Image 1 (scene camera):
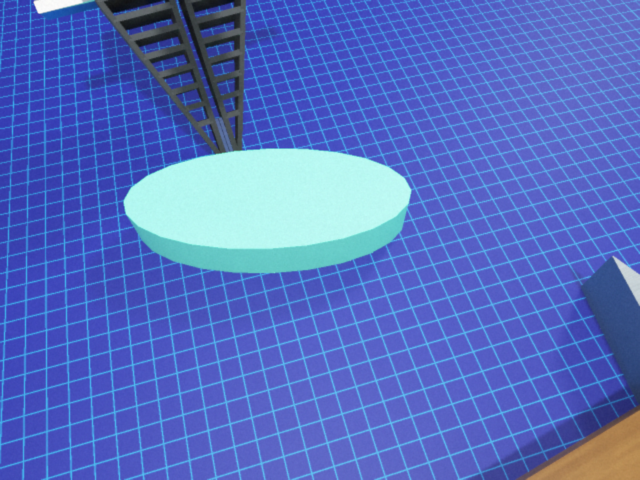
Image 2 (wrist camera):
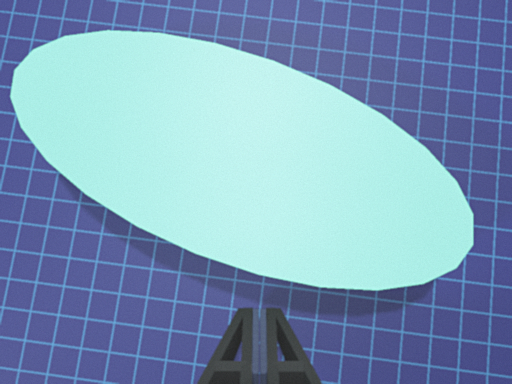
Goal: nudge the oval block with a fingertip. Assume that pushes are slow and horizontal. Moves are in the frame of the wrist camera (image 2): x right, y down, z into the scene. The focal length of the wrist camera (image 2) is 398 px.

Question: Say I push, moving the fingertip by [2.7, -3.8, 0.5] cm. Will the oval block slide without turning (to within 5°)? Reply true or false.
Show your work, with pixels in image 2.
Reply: The push goes from [259, 317] to [341, 197].
In image 2, it goes mostly up.
The center of mass is at [238, 162]. Projected to the push's height, it's at [239, 166].
The push's line passes right of the center of mass.
Pushing up, right of the center of mass, turns it counterclockwise.
Answer: false

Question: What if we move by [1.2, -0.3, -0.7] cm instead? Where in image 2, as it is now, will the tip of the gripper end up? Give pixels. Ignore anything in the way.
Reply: [299, 314]

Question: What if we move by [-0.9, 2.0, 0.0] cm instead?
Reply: [232, 380]
